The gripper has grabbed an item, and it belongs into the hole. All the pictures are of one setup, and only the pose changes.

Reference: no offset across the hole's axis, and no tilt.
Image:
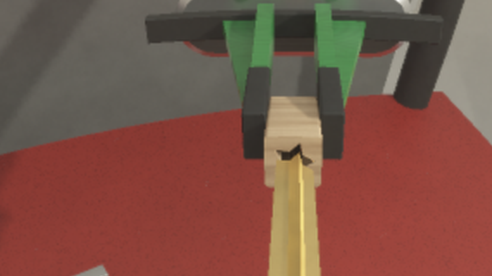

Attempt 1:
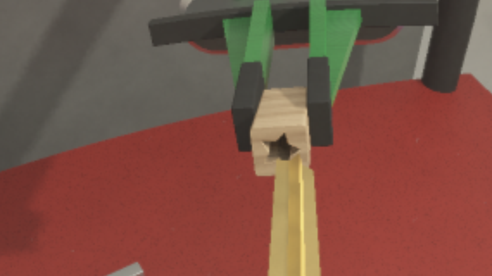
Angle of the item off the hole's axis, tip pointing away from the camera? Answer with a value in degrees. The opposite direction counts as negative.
1

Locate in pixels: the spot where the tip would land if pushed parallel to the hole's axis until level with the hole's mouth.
[295, 151]

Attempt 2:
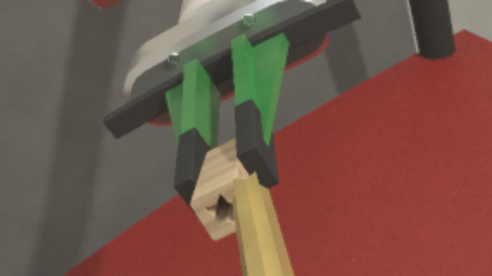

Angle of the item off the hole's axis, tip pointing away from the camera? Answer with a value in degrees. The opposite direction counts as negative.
5

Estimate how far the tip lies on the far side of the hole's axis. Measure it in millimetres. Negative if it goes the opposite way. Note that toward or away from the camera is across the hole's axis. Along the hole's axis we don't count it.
-13

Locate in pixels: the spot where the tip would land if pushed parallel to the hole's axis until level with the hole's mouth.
[251, 171]

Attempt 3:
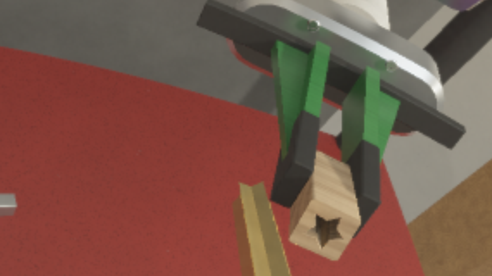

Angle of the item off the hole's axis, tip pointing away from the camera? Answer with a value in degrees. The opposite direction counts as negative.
5

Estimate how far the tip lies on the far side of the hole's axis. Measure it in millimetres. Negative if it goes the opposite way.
-10

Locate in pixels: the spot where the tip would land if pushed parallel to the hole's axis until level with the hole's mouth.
[251, 195]

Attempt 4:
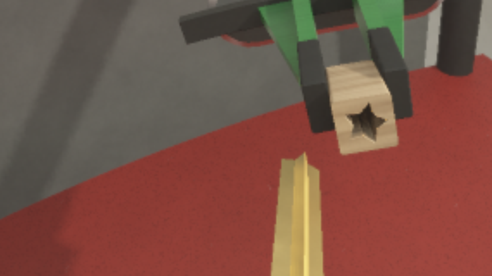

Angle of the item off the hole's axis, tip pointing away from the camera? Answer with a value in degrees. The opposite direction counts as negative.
0

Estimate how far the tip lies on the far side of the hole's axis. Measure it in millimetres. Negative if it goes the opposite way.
9

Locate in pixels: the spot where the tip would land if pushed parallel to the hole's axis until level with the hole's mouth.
[298, 166]
